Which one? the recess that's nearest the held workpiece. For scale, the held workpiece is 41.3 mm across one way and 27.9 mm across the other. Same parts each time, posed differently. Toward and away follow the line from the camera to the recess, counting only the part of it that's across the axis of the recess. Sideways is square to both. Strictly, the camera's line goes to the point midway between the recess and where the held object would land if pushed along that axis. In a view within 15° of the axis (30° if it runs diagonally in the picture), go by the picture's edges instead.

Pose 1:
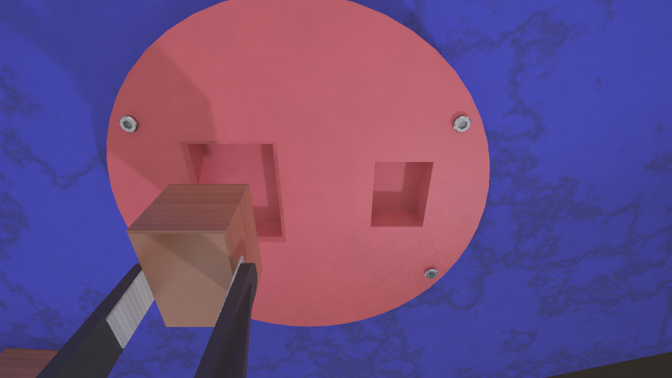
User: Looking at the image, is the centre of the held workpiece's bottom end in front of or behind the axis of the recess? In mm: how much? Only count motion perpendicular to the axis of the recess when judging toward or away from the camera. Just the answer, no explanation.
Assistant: 0 mm
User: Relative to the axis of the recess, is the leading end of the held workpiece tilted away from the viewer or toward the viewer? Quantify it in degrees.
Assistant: 0 degrees
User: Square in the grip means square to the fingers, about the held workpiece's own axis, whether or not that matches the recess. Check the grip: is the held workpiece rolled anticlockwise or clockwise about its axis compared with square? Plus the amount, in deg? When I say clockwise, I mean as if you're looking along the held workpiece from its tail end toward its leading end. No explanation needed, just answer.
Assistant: 0 degrees
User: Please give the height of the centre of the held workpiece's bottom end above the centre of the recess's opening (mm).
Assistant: 25

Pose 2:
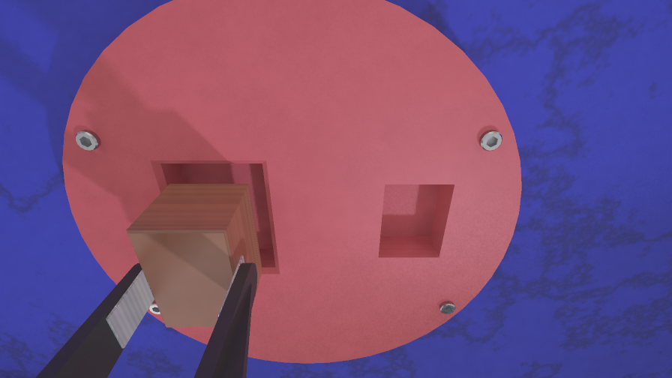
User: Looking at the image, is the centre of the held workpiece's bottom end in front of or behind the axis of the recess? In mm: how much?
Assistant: 2 mm behind
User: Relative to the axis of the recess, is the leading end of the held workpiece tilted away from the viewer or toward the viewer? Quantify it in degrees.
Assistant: 0 degrees
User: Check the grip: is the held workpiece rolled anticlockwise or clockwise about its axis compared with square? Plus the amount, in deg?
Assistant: 0 degrees
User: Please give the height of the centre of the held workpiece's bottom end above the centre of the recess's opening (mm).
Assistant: 1
